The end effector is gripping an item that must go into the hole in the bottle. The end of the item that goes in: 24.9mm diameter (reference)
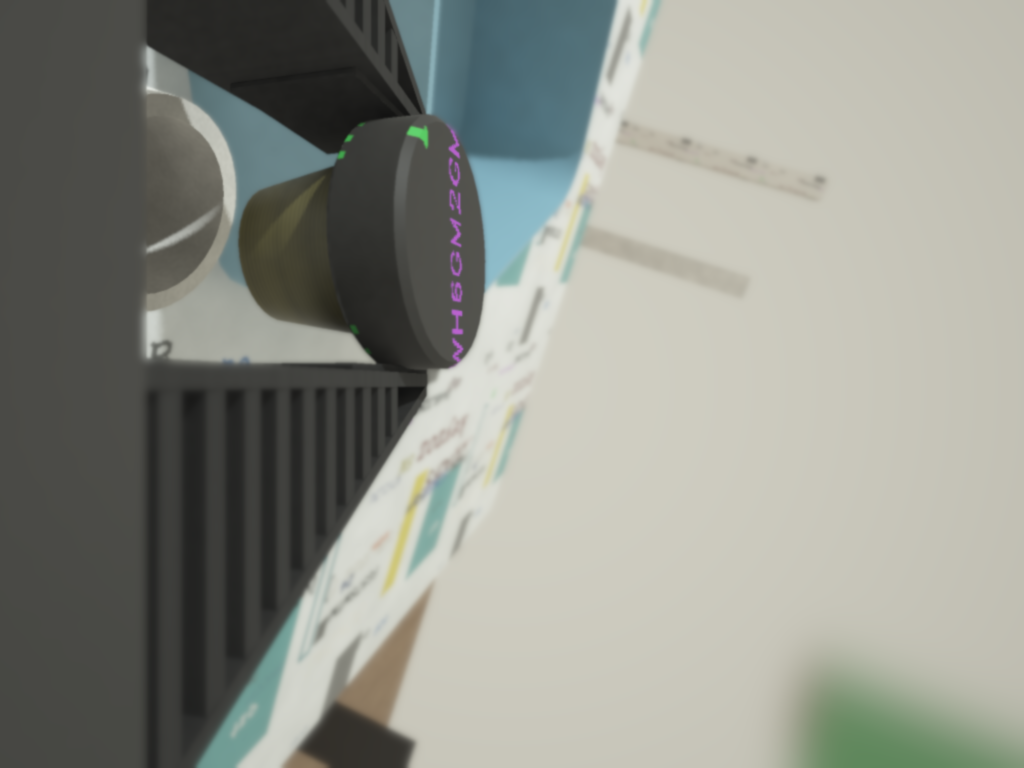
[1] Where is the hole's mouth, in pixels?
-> [160, 209]

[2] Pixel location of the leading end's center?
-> [281, 255]

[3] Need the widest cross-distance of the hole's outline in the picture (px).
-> 180

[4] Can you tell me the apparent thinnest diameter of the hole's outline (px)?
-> 140

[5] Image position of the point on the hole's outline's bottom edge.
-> [134, 293]

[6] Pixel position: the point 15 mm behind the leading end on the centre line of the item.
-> [371, 250]

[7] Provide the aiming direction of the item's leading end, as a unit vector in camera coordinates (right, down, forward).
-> [-0.97, 0.00, 0.25]

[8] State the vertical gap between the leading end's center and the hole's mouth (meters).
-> 0.0159

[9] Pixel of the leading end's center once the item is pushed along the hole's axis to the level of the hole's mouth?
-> [194, 224]

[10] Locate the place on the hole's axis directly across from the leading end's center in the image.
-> [253, 242]

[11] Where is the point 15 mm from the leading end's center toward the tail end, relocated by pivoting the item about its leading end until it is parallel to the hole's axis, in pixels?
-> [367, 287]

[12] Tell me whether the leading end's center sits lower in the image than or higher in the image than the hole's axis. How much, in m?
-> 0.0004 m lower

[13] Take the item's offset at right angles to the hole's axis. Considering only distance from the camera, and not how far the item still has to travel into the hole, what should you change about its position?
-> Move it closer to the camera

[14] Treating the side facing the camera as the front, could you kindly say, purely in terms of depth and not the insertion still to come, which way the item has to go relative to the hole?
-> Toward the front

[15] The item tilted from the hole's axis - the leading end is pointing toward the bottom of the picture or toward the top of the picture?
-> down

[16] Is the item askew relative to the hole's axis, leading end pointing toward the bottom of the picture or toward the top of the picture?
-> down

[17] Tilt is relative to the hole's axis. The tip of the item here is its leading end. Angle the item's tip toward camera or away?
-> toward

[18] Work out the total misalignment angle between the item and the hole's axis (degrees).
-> 21
